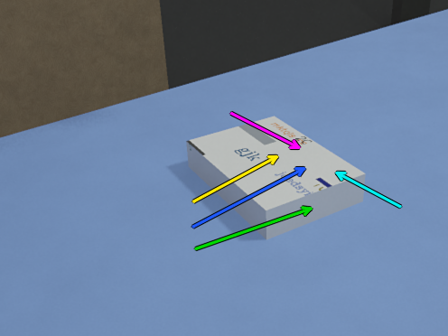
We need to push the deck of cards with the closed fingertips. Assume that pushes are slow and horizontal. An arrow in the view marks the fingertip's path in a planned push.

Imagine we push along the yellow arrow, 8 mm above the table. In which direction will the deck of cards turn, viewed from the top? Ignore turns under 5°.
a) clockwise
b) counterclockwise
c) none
a
